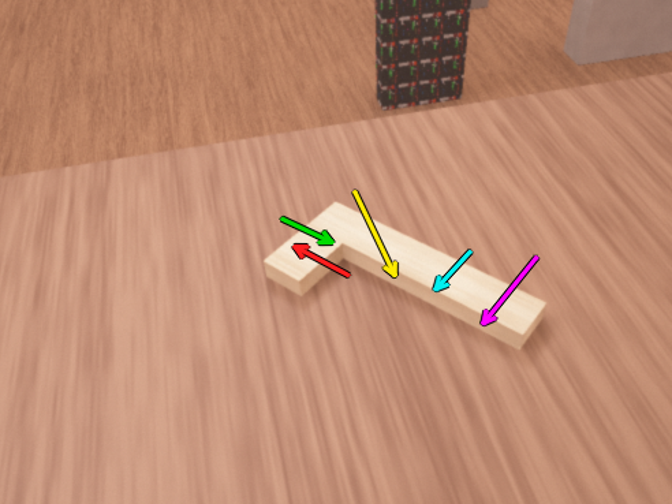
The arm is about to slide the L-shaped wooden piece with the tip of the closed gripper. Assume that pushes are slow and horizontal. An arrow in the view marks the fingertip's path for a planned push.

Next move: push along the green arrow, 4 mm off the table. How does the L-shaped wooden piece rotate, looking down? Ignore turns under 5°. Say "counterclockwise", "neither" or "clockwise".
neither
